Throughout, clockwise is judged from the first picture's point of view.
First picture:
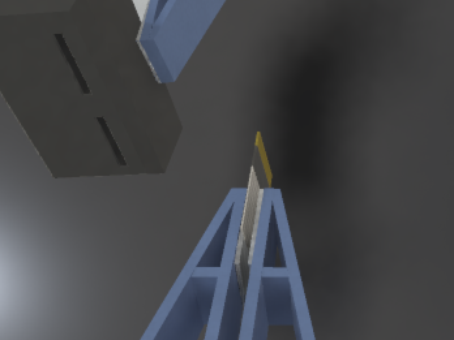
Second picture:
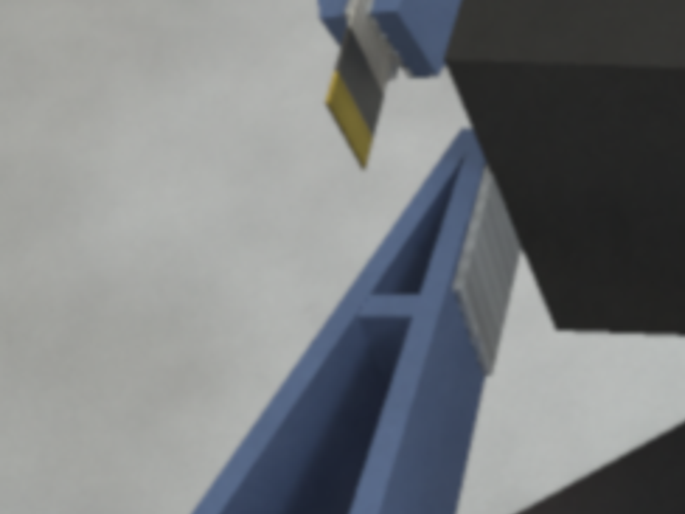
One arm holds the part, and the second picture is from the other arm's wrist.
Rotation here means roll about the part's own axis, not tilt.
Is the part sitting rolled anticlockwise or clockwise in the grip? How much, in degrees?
7° anticlockwise
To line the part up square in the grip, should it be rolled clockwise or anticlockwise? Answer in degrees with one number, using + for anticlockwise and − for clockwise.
-7
